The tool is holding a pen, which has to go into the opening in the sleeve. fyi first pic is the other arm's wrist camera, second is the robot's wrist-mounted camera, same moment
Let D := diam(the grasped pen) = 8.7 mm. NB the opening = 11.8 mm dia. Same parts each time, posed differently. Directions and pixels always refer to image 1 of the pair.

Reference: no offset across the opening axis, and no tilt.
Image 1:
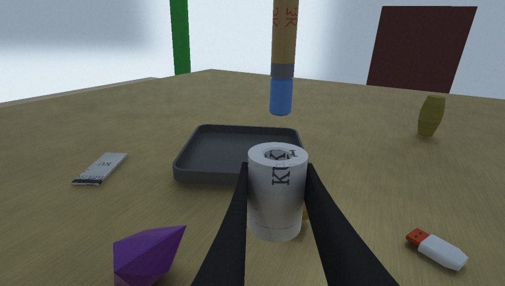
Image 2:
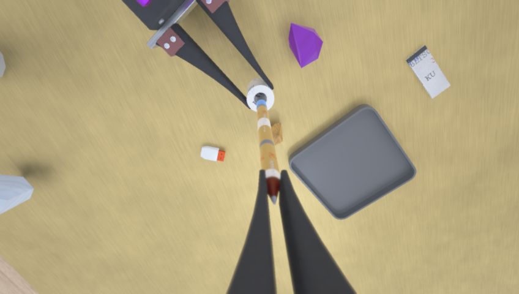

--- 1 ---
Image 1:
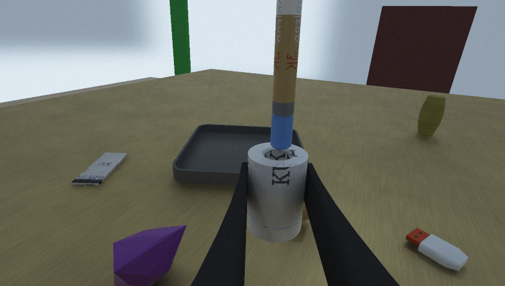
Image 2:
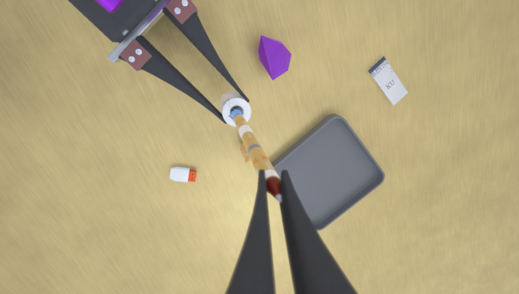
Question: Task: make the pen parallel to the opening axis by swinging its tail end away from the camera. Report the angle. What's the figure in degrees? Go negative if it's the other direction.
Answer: 0
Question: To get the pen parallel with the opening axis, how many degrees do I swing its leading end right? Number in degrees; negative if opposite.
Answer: 0
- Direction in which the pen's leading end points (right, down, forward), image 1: [-0.01, 0.92, 0.39]
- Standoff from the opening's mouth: 3.2 mm

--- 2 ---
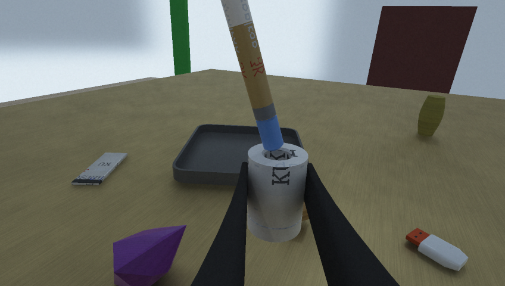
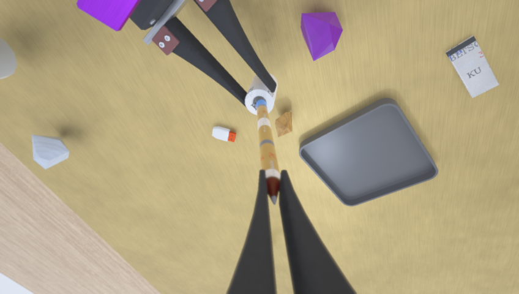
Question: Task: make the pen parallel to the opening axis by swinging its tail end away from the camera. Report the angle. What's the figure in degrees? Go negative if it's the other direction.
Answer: 5
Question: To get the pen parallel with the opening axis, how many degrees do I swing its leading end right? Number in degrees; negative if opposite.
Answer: -16
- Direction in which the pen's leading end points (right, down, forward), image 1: [0.28, 0.86, 0.43]
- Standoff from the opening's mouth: 2.3 mm

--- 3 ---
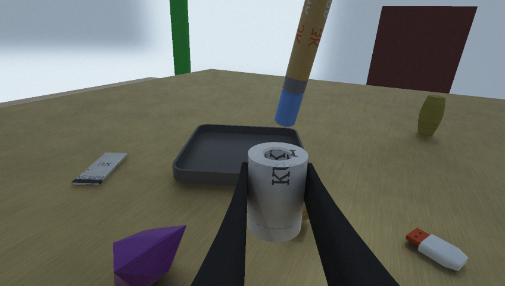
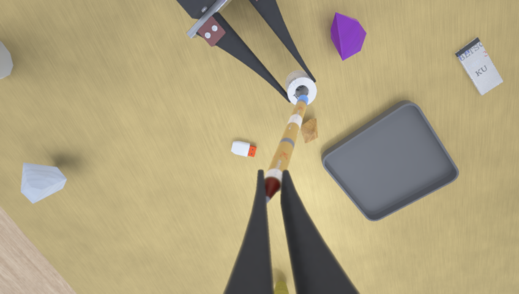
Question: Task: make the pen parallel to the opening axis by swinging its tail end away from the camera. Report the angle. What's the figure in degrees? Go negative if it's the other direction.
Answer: 6
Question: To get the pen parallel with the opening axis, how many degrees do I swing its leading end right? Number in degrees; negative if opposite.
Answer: 11
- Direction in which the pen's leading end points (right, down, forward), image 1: [-0.19, 0.85, 0.50]
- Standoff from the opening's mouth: 12.6 mm

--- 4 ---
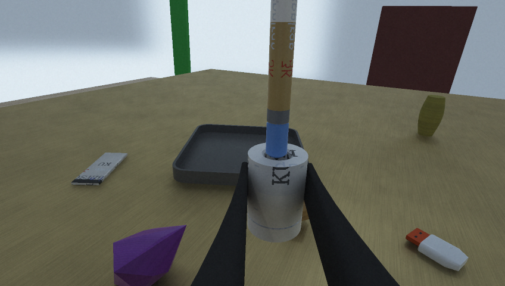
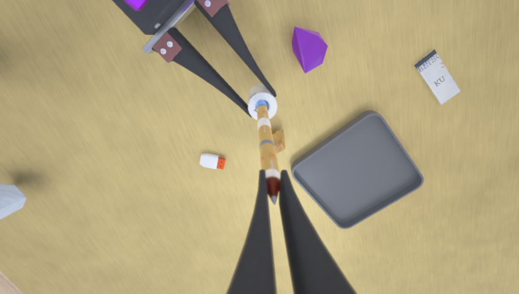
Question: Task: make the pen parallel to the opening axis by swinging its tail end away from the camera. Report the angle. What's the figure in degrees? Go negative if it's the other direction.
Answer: 0
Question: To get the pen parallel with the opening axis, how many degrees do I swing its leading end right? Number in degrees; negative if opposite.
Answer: 0
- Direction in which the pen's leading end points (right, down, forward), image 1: [-0.01, 0.92, 0.39]
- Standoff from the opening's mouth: 0.9 mm

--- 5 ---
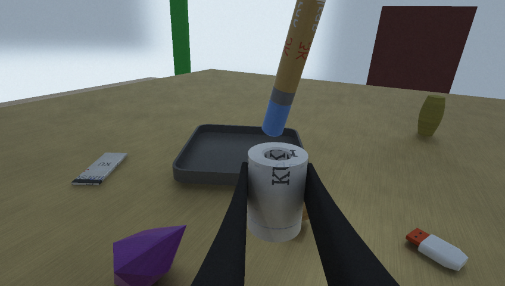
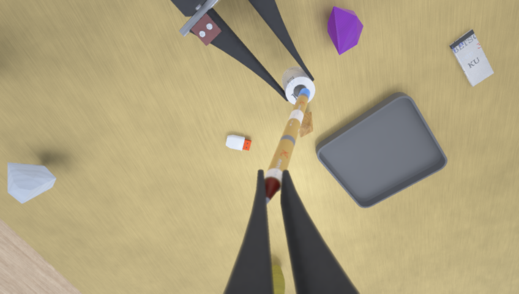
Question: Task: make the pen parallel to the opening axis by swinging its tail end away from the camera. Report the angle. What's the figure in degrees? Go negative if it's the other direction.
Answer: 10
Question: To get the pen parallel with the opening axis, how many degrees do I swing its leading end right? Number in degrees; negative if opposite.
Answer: 13
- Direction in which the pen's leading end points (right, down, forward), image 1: [-0.21, 0.81, 0.55]
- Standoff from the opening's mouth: 9.4 mm
